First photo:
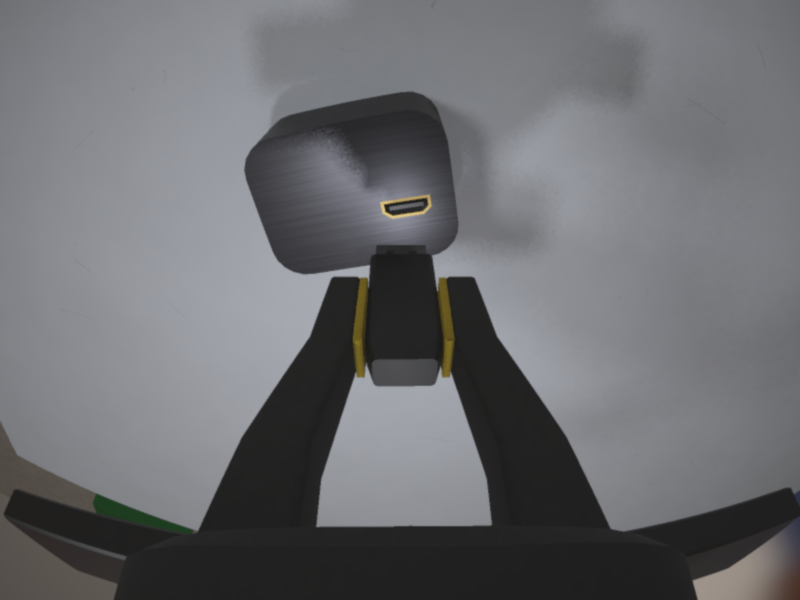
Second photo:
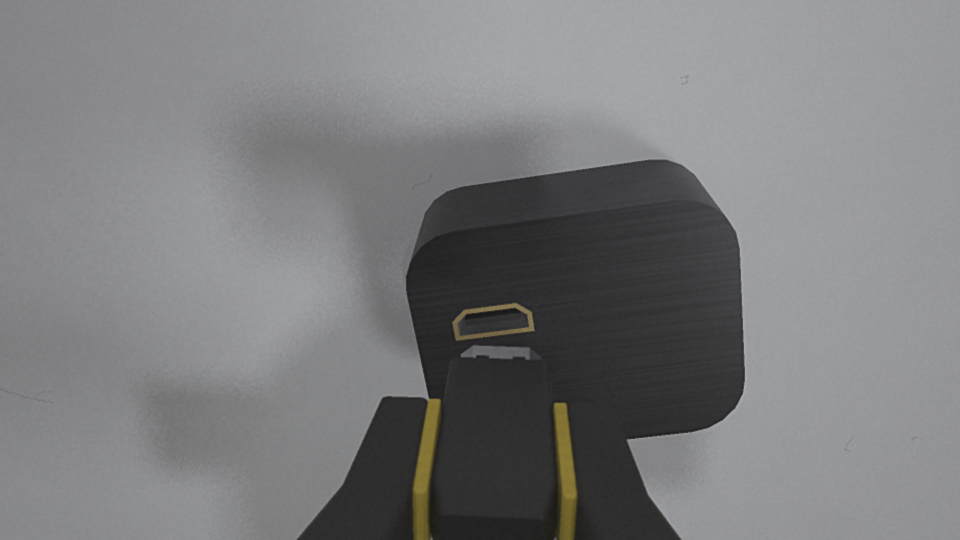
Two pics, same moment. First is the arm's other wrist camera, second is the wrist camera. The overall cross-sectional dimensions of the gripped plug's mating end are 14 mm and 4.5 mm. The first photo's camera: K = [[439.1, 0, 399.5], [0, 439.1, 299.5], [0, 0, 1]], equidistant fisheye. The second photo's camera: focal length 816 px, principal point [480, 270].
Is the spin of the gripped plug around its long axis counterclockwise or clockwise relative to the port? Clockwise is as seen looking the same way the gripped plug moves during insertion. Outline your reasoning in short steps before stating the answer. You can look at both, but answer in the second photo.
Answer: Across its leading end, its midline runs from [461, 355] to [541, 358]
Matched to the port, that would run from [461, 361] to [540, 352]
So it's rolled about 10° clockwise
Final answer: clockwise

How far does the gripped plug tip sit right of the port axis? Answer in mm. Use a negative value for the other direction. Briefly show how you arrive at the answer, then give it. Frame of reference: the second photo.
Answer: Leading end at [501, 357], port at [492, 321]
Gap along the axis ≈ 21.4 mm
Pushed straight in, it lands at [502, 305]
Its miss has a component of 9.1 px right
Scale that way ≈ 4.99 px/mm
Offset = 9.1 / 4.99 = 1.8 mm
Final answer: 1.8

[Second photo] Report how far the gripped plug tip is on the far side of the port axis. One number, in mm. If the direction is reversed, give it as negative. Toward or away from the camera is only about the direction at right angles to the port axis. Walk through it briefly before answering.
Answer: The second photo: leading end at [501, 357], port at [492, 321]
The first photo: leading end at [401, 251], port at [406, 207]
Let g be the gap along the axis, d the offset away from the second photo's camera, and s the offset to the right in the second photo
s ≈ 1.8 mm
In the second photo it looks 6.2 mm out along the axis: 0.44 g + 0.9 d - 0.01 s = 6.2
In the first photo it looks 12.6 mm out along the axis: 0.44 g - 0.9 d - 0.04 s = 12.6
Solving: g = 21.5 mm, d = -3.6 mm
Final answer: -3.6

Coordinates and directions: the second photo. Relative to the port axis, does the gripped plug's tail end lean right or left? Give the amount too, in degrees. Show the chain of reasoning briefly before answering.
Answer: Leading end at [501, 357]
30 mm back along its center line: [495, 460]
If it were straight, that would be at [498, 460]
The difference has a component of 3.1 px left
At about 7.07 px/mm, that's 3.1 / 7.07 = 0.4 mm
Its tail end leans asin(0.4 / 30) = 1° that way, so its leading end points right
Final answer: left, 1°

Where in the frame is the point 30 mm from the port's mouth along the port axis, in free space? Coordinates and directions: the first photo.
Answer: [408, 257]

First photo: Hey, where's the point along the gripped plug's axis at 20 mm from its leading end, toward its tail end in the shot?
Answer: [402, 293]

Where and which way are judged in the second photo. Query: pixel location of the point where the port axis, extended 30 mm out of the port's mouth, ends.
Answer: [488, 400]

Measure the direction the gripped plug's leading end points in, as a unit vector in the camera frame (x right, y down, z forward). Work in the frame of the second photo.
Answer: [0.05, -0.39, 0.92]

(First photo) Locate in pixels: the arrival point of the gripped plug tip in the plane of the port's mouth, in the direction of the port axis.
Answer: [400, 216]

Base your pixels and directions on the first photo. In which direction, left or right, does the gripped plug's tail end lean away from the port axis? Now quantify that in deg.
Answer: right, 1°
